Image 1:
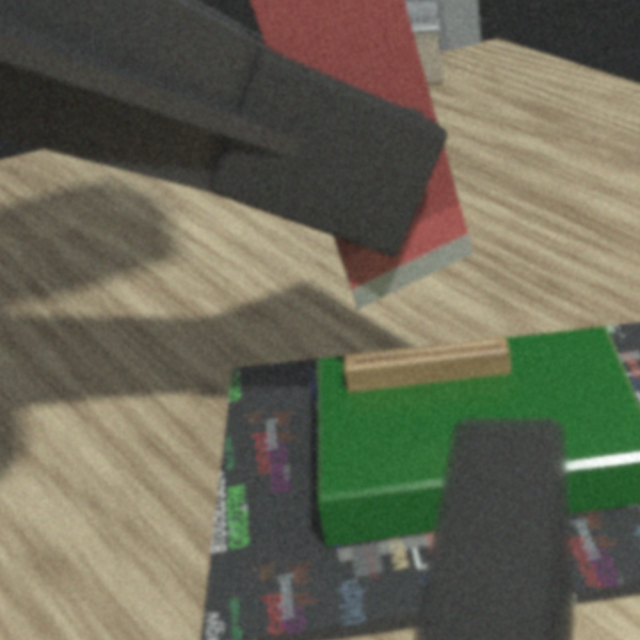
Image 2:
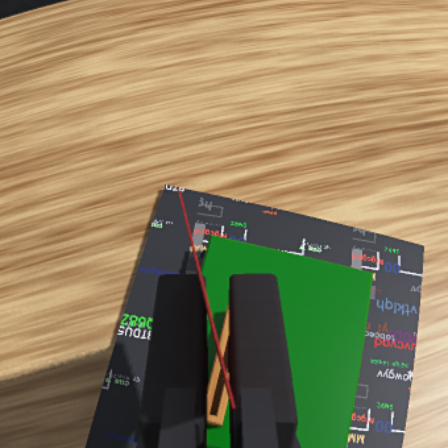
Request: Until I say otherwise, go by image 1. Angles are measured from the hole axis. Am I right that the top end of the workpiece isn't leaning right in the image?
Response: Yes
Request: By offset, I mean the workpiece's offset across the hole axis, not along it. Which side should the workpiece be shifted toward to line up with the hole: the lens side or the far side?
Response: the lens side
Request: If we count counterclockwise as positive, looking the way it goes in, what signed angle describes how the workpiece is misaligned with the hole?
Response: 27.3°
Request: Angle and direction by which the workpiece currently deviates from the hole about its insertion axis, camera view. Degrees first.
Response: 27.3° counterclockwise
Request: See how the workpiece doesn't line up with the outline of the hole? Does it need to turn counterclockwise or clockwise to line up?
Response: clockwise
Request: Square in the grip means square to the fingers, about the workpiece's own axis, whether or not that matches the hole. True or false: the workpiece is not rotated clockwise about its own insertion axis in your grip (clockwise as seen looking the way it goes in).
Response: True
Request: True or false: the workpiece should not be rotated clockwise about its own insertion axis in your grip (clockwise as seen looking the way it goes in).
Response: False
